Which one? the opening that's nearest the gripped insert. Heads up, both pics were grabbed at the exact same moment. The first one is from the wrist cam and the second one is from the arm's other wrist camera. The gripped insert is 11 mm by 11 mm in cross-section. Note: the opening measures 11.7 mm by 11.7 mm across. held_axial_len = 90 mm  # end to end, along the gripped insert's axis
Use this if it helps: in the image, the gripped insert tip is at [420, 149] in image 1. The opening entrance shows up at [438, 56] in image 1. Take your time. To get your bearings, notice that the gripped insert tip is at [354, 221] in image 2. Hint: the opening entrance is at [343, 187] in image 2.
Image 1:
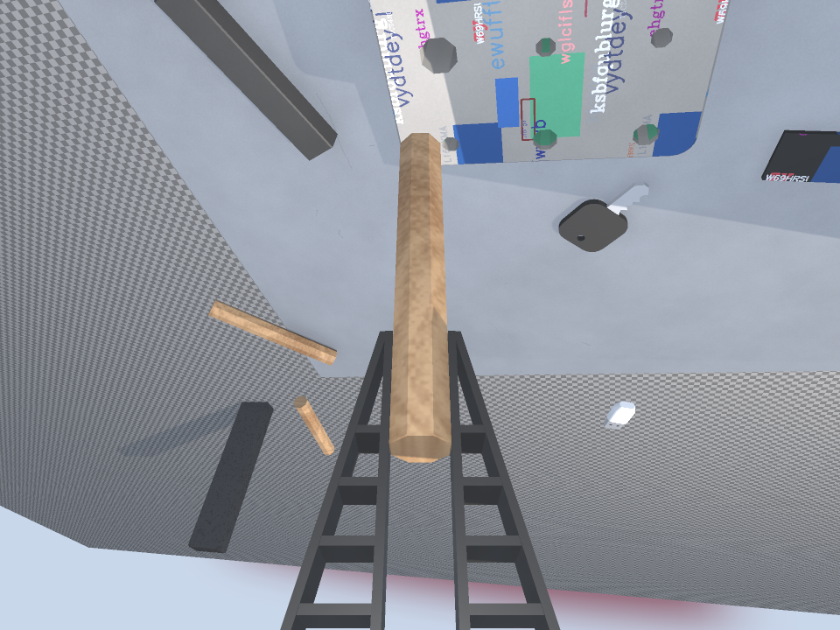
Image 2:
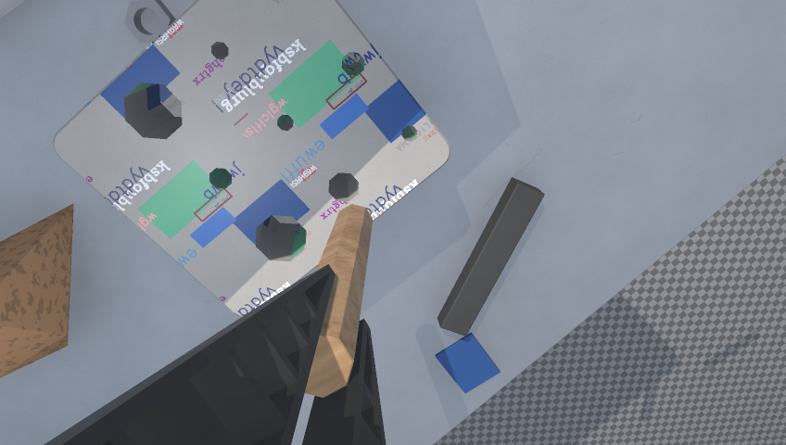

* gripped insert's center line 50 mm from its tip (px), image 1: [420, 283]
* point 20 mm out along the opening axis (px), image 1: [430, 90]
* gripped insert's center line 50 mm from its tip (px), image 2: [340, 277]
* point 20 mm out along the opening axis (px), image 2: [344, 204]
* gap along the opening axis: 4.35 cm
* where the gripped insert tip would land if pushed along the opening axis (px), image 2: [351, 181]
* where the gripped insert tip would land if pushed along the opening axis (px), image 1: [439, 67]
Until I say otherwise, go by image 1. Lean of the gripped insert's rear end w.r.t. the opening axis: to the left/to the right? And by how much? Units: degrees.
right, 8°
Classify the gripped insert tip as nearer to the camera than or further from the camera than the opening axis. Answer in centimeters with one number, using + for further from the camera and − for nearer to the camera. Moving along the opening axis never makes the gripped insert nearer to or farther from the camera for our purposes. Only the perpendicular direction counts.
+0.35
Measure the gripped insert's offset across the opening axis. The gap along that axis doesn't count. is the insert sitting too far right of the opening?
yes
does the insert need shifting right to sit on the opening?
no
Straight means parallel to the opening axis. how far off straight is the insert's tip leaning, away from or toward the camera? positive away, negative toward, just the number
+3°
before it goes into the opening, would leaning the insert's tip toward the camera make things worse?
no
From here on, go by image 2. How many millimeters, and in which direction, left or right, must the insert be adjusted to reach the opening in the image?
3.0 mm, left
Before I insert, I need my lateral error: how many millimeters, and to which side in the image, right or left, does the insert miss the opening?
3.0 mm, right
